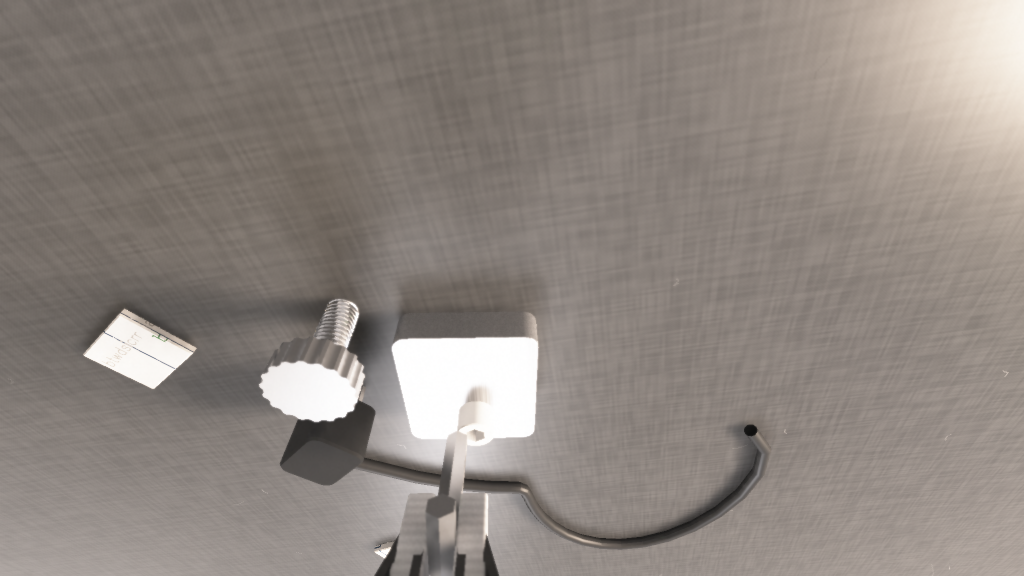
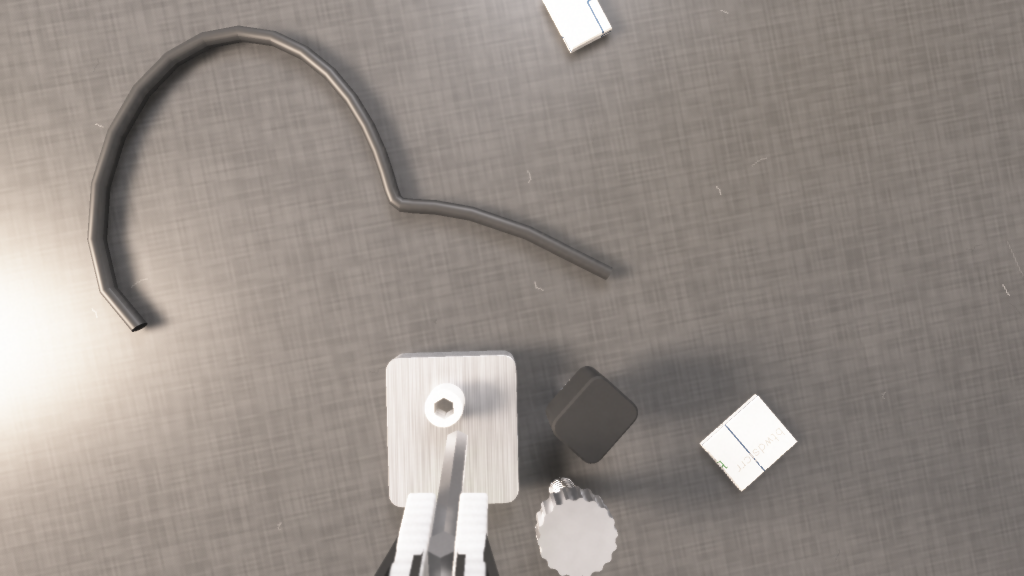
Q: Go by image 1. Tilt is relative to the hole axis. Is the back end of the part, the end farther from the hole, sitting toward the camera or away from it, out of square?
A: Toward the camera

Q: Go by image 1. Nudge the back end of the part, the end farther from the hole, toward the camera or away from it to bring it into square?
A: Away from it

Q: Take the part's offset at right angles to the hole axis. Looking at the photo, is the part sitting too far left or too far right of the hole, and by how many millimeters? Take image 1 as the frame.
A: Too far left, 6.5 mm

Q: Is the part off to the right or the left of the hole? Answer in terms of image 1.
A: It's off to the left.

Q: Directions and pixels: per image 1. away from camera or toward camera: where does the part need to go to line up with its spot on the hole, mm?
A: away from camera, 8.6 mm

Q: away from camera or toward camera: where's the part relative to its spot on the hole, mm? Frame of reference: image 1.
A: toward camera, 8.6 mm

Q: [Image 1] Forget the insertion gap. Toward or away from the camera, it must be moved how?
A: Away from the camera
